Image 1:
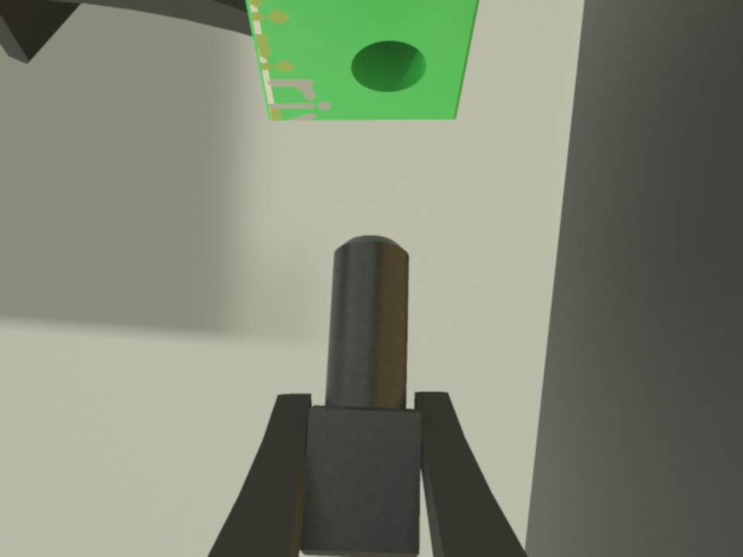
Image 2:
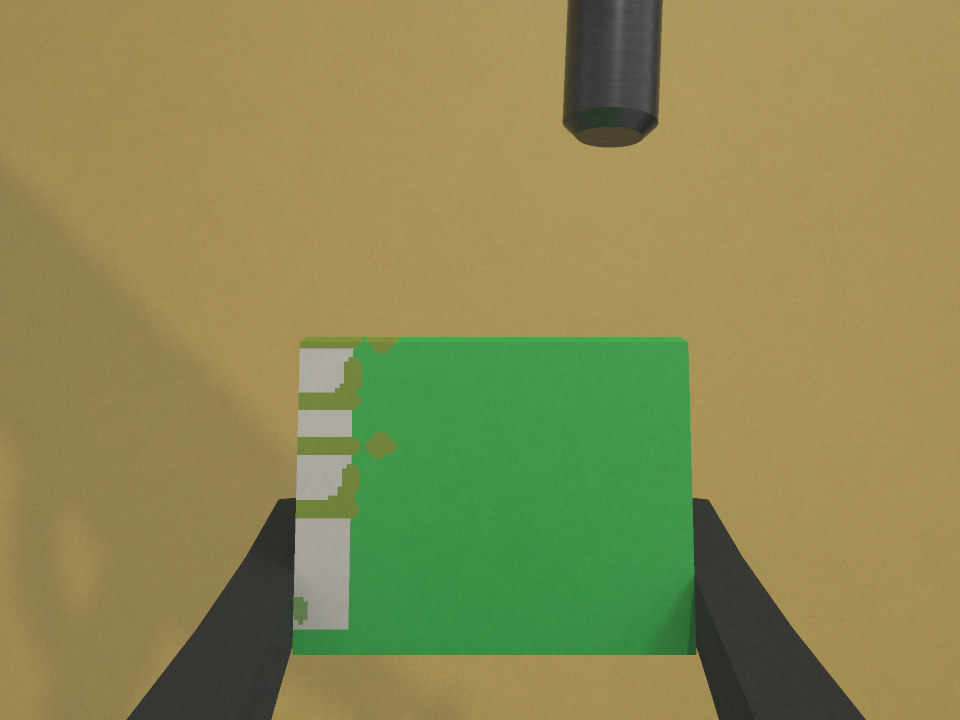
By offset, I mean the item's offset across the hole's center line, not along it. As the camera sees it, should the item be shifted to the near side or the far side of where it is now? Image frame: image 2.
the far side
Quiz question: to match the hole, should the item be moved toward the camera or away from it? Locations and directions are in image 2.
Away from it
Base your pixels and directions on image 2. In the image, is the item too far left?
No
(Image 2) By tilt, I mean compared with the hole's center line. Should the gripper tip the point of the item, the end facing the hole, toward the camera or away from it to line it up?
Toward the camera
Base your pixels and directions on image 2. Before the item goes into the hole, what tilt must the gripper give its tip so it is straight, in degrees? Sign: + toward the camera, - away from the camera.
+3°
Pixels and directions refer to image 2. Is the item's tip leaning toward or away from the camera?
It's leaning away from the camera.
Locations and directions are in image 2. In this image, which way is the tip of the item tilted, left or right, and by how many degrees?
Left, 3 degrees
